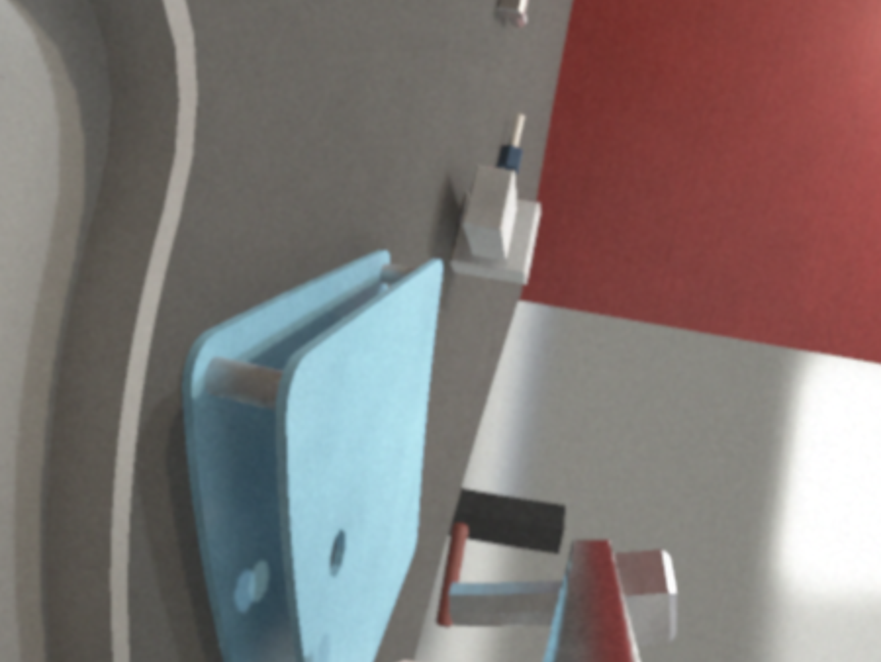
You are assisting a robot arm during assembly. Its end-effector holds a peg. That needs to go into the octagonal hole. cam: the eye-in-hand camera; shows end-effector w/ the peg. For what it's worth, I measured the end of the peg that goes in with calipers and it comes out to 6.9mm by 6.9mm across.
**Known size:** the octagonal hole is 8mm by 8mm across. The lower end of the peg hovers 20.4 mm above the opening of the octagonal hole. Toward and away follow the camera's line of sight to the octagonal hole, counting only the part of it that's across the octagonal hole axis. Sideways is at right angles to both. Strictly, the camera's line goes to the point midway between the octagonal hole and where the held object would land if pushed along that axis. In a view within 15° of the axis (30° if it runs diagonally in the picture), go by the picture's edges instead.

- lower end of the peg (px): (455, 604)
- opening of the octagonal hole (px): (337, 553)
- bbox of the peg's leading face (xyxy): [448, 582, 460, 626]
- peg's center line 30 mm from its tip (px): (648, 597)
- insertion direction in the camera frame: [-0.98, -0.17, -0.07]
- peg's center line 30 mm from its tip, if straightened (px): (643, 630)
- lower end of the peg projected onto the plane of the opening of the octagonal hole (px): (331, 577)
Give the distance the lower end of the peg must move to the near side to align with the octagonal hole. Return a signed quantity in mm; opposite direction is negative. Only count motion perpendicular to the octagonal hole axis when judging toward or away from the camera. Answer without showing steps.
-1
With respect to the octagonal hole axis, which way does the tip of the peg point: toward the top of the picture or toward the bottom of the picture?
down
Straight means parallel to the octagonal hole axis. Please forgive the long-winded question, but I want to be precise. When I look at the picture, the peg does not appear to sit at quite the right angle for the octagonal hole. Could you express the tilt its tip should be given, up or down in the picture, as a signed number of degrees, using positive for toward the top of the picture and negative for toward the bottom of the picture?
+10.2°
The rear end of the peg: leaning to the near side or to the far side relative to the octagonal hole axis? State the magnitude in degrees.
near side, 11.4°
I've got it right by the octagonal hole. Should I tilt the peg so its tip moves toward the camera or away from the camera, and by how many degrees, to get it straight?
Tip toward the camera, 11.4°
